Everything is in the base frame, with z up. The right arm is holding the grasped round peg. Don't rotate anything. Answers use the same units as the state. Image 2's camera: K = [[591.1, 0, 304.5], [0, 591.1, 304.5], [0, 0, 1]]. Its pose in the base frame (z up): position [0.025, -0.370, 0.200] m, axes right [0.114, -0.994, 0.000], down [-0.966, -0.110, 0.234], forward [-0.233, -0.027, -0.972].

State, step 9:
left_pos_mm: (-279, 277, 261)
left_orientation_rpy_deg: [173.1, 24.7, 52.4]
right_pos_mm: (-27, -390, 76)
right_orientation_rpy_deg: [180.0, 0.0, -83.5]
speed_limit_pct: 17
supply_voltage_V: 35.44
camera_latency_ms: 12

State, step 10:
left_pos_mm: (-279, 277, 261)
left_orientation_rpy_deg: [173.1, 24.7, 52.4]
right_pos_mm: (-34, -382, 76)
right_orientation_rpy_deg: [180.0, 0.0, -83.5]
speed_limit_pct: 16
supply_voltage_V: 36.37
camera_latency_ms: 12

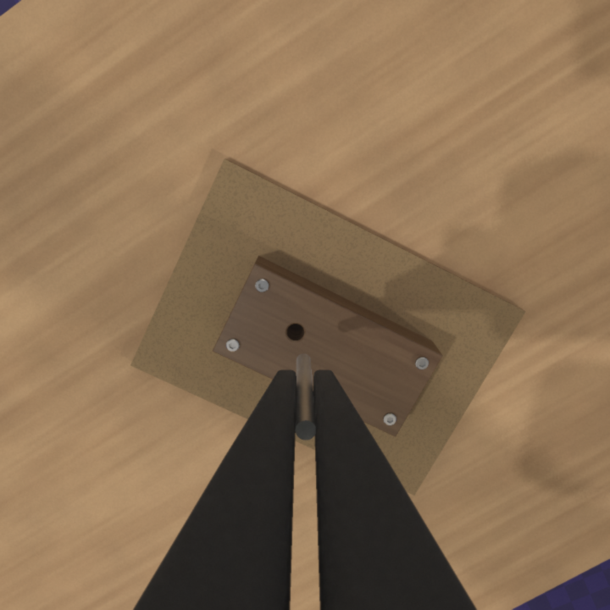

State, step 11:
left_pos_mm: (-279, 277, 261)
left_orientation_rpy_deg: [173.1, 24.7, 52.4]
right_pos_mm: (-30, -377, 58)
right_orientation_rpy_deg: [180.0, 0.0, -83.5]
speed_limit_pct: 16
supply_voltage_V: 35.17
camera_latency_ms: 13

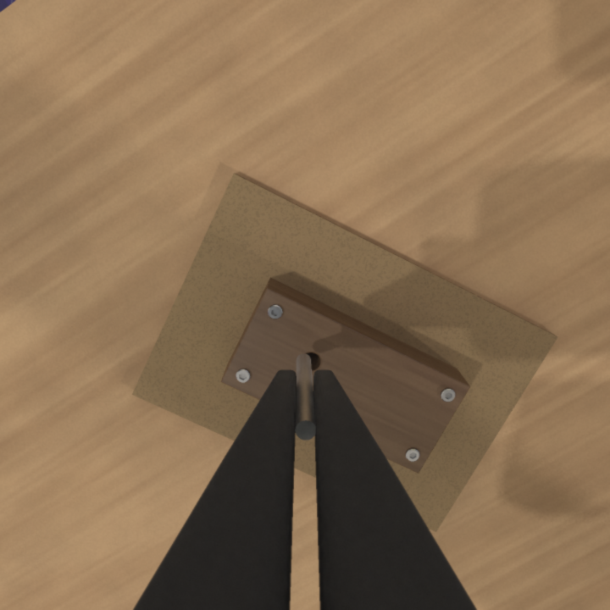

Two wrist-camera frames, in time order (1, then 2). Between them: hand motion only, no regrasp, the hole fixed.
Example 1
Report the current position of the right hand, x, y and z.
(-30, -377, 58)
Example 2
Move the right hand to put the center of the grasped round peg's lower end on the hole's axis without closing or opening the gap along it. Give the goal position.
(-34, -380, 58)
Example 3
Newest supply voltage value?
35.17 V
